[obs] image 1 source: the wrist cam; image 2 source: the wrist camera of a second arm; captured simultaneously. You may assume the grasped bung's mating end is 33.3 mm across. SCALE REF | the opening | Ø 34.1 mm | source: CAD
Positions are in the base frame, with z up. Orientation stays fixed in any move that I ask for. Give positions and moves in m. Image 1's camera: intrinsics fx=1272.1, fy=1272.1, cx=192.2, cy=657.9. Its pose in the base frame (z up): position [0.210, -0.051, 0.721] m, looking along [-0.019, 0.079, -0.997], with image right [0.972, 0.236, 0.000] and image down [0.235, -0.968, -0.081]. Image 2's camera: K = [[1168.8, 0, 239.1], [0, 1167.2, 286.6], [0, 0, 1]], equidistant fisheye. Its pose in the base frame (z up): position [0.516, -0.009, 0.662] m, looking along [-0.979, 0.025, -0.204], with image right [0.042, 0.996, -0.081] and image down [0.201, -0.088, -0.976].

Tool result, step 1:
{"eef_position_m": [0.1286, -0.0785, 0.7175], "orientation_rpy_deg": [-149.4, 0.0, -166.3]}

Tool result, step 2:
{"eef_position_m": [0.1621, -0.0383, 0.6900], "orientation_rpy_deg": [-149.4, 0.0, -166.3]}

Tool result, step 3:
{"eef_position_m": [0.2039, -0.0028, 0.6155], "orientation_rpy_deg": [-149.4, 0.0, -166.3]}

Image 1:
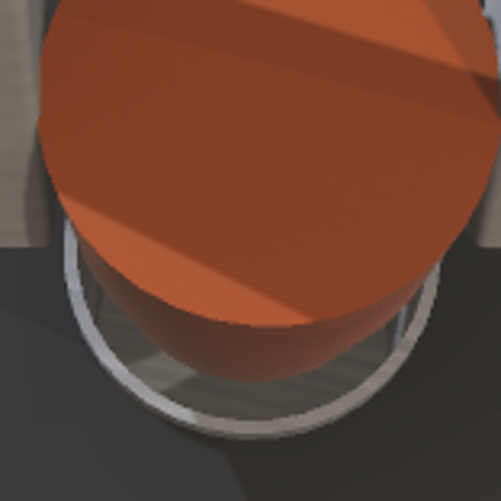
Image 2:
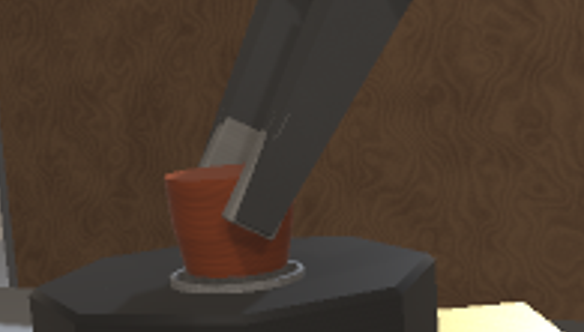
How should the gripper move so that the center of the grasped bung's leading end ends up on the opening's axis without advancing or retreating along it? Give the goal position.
[0.2040, -0.0030, 0.6155]
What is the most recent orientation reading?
[-149.4, 0.0, -166.3]
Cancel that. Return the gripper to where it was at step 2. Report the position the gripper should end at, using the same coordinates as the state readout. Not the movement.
[0.1621, -0.0383, 0.6900]
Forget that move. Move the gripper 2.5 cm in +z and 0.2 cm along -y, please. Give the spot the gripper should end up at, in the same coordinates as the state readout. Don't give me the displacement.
[0.2039, -0.0048, 0.6405]
